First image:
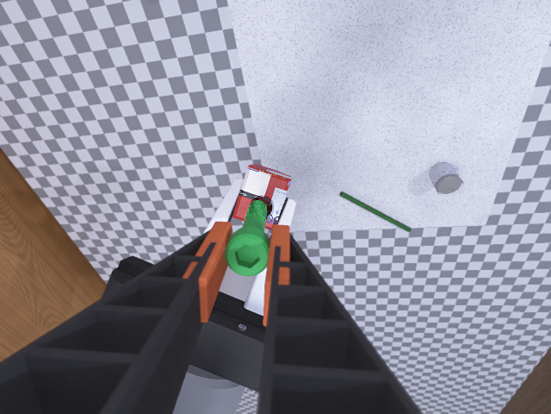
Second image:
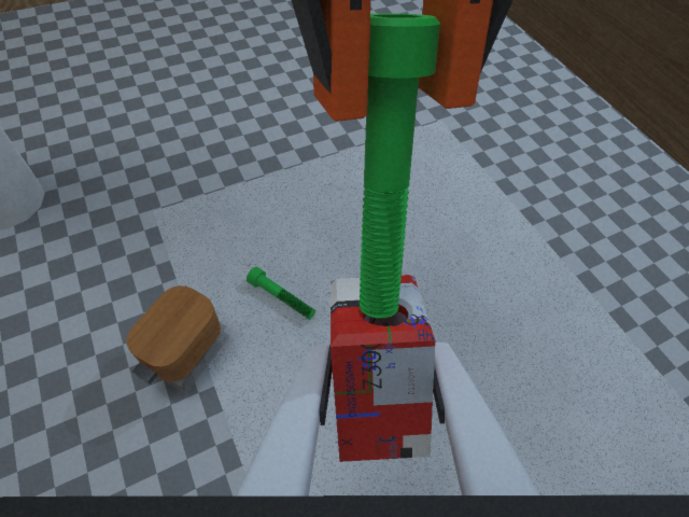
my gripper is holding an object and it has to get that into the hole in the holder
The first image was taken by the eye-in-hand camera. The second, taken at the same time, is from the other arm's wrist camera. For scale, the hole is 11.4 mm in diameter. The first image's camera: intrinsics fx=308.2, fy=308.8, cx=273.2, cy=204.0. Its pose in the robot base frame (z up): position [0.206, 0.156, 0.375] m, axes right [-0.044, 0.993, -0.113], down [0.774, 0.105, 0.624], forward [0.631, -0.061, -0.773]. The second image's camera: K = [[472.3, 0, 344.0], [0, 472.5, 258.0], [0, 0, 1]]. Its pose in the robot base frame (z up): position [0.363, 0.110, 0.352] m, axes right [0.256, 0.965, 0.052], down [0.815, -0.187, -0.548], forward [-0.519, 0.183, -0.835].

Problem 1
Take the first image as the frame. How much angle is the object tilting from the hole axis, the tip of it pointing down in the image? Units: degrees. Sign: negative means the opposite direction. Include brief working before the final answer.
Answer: Tip at (257, 208)
50 mm back along its center line: (250, 241)
If it were straight, that would be at (245, 230)
The difference has a component of 10.8 px down in the image
At about 2.55 px/mm, that's 10.8 / 2.55 = 4.2 mm
Its back end leans asin(4.2 / 50) = 5° that way, so its tip points up in the image
So: -5

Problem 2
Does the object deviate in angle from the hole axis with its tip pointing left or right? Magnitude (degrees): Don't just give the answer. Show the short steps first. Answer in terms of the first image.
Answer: Tip at (257, 208)
50 mm back along its center line: (250, 241)
If it were straight, that would be at (245, 230)
The difference has a component of 5.0 px right
At about 2.61 px/mm, that's 5.0 / 2.61 = 1.9 mm
Its back end leans asin(1.9 / 50) = 2° that way, so its tip points left
So: 2 deg left

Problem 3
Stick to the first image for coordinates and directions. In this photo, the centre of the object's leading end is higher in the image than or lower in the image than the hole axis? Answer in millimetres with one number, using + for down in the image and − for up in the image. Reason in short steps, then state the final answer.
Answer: Tip at (257, 208), hole at (261, 207)
Gap along the axis ≈ 1.7 mm
Pushed straight in, it lands at (258, 208)
Its miss has a component of 0.7 px down in the image
Scale that way ≈ 1.81 px/mm
Offset = 0.7 / 1.81 = 0.4 mm
So: +0.4
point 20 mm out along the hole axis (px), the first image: (258, 214)
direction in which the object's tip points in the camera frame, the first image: [0.00, -0.24, 0.97]
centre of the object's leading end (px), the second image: (378, 307)
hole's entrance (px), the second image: (385, 310)
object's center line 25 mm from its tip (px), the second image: (384, 216)
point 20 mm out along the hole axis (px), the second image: (384, 238)
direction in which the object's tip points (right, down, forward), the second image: [-0.01, 0.86, 0.51]
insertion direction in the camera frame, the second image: [0.05, 0.89, 0.46]
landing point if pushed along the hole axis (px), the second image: (378, 313)
